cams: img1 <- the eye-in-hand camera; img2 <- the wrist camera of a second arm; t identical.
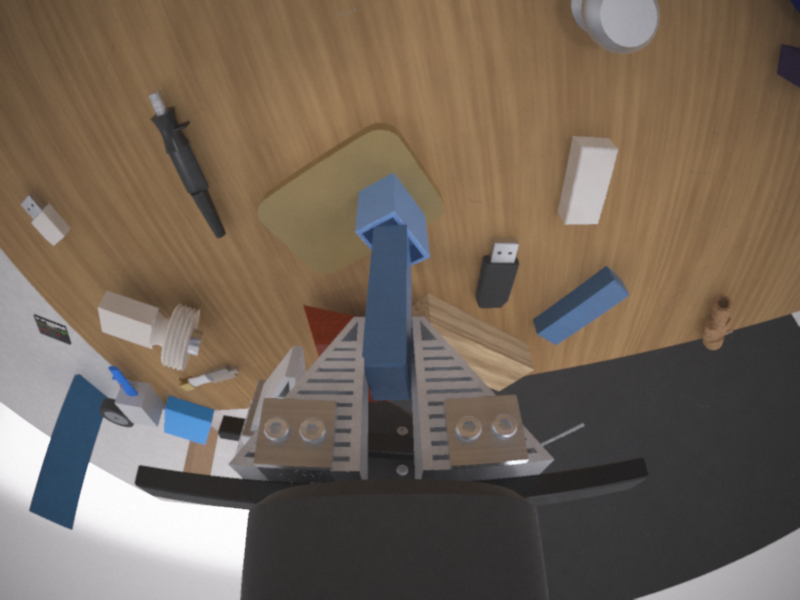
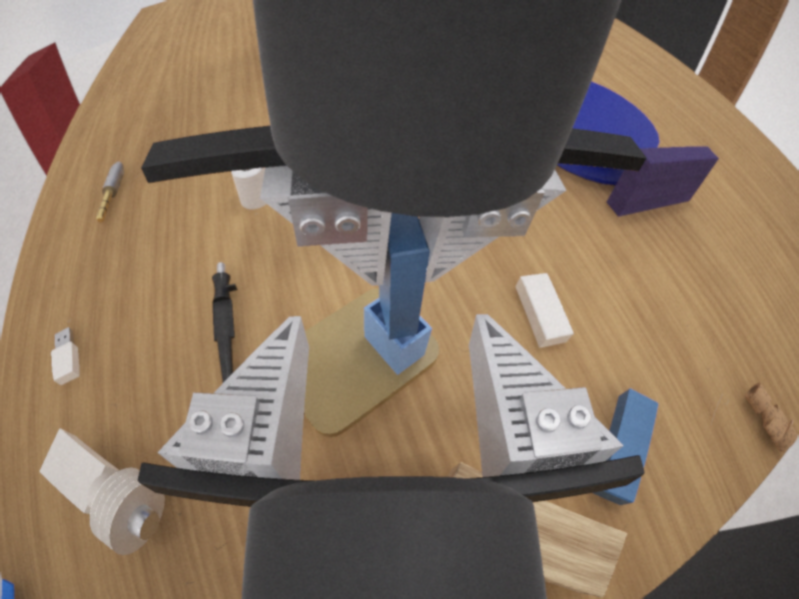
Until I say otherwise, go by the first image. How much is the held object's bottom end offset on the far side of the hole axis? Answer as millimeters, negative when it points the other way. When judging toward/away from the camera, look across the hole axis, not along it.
-0.2
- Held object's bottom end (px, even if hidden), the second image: (397, 316)
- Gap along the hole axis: 0.5 mm
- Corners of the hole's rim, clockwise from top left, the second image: (369, 307), (393, 292), (426, 327), (402, 345)
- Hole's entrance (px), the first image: (393, 245)
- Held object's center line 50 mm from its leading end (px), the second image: (401, 239)
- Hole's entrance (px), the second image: (397, 317)
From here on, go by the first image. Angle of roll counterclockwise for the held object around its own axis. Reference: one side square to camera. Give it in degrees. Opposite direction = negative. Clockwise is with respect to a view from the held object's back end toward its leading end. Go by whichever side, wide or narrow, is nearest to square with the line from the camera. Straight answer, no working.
8
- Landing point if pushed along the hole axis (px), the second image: (397, 317)
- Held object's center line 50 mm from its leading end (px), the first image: (388, 365)
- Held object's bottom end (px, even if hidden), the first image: (393, 245)
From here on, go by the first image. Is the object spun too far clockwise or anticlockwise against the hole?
clockwise
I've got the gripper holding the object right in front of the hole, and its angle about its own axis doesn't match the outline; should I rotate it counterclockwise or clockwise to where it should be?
Rotate it 26° counterclockwise.
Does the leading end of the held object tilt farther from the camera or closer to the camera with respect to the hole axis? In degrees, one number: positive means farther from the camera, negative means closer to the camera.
-1
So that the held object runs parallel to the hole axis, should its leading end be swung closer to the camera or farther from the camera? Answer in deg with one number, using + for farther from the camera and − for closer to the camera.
1
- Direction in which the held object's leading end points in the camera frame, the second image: [-0.03, 0.51, 0.86]
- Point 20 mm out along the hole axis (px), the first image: (394, 284)
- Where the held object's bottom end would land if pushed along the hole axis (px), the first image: (393, 245)
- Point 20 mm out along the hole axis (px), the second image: (401, 290)
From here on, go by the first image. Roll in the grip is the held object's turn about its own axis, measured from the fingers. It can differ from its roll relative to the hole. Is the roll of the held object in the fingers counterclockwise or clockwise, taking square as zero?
Counterclockwise
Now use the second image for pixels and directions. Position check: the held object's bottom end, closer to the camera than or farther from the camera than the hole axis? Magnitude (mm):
Farther, 0.2 mm
